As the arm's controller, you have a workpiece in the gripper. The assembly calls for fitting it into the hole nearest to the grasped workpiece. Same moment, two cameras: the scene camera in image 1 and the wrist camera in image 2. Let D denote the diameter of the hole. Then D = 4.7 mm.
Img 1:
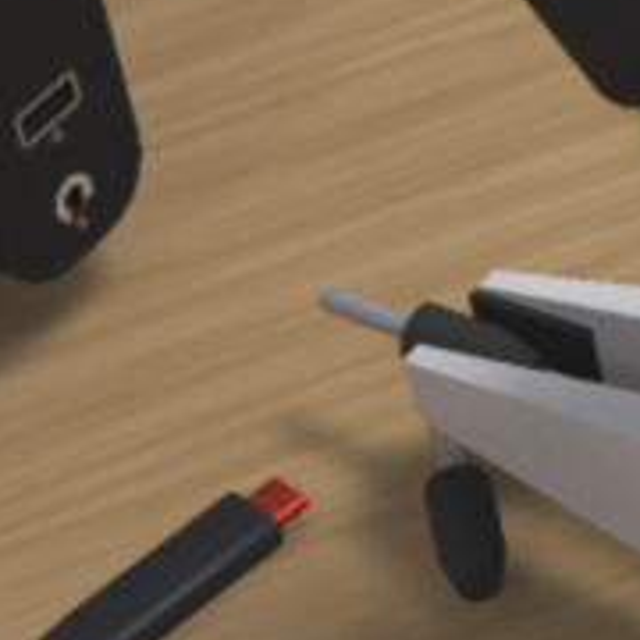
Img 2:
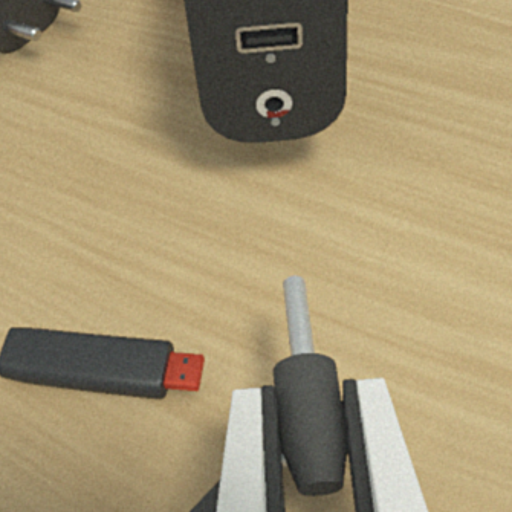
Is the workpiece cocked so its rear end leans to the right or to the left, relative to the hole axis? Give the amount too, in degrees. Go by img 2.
Left, 0.1 deg
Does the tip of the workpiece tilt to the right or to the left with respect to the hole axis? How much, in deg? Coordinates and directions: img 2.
Right, 0.1 deg
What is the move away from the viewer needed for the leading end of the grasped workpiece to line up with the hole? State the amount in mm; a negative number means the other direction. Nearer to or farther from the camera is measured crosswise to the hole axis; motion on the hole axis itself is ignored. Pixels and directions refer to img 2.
-0.6
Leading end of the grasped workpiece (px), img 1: (323, 296)
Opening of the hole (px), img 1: (74, 197)
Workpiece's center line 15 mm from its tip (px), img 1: (403, 327)
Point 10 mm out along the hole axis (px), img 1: (123, 216)
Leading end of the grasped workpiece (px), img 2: (293, 280)
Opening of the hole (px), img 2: (274, 104)
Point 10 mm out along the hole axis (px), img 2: (277, 132)
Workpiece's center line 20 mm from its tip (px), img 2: (306, 379)
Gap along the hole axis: 49.1 mm
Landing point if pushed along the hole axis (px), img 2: (274, 106)
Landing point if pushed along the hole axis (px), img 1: (75, 200)
